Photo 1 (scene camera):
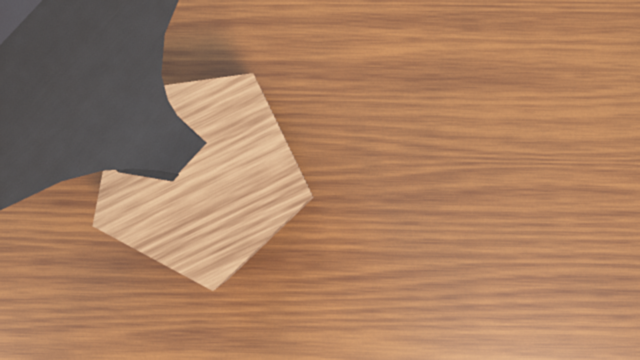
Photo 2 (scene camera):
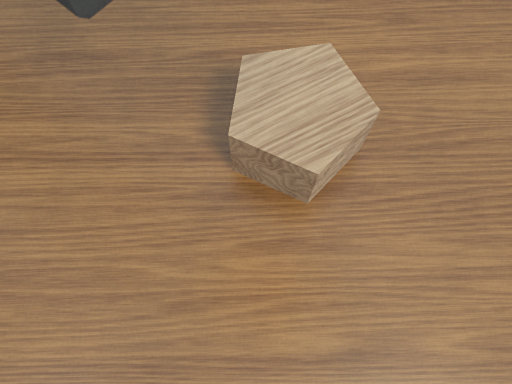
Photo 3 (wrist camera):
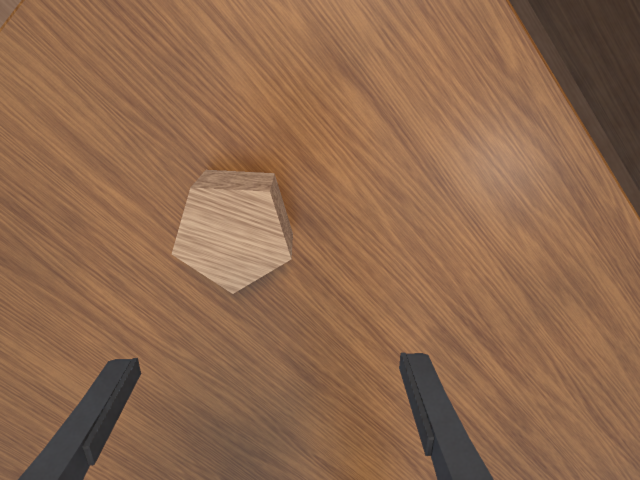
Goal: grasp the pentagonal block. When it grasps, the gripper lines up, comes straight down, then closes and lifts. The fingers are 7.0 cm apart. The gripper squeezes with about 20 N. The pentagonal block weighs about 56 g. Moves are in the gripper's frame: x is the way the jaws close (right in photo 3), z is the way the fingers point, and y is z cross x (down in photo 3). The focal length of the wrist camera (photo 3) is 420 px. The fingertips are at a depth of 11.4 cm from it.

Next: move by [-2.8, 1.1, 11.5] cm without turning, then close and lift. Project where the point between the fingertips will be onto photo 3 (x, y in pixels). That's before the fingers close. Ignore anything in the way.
[234, 234]

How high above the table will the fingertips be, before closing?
3.1 cm

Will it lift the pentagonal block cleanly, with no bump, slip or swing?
Yes.
